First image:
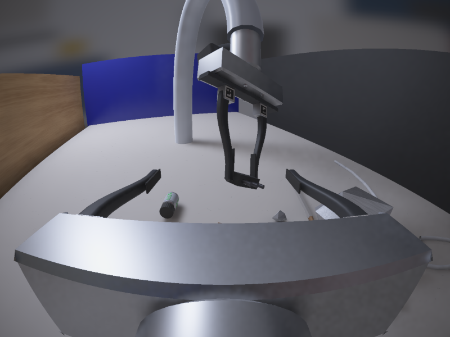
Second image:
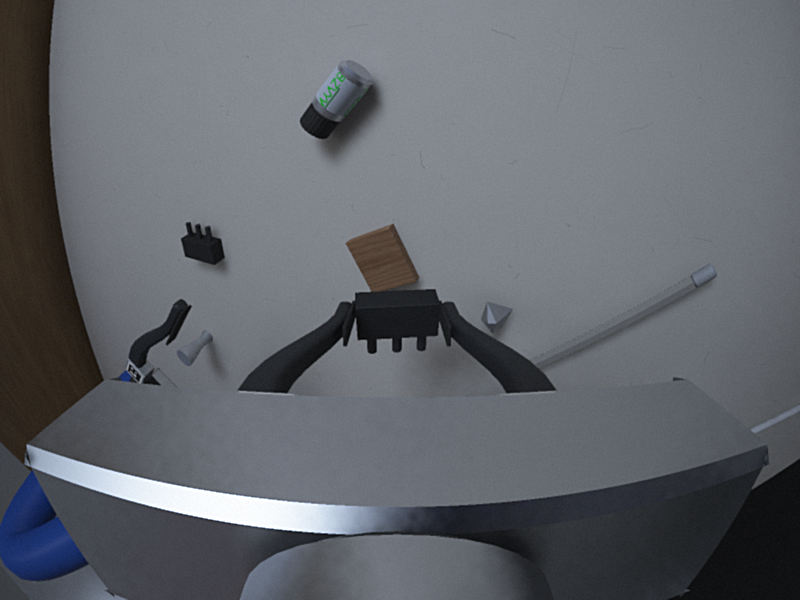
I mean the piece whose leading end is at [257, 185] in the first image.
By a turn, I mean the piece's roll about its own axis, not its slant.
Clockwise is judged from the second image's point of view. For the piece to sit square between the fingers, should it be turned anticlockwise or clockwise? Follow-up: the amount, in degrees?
Clockwise, 5 degrees
